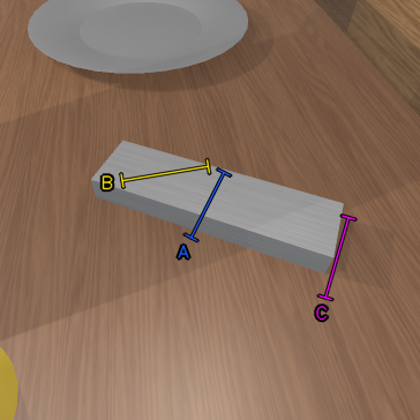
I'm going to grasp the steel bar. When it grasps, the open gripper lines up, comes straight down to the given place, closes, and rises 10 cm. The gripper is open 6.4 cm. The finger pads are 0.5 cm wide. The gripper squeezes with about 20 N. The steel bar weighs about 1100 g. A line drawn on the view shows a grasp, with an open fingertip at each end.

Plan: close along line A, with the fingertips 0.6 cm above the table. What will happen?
It's held firmly, and lifts cleanly.
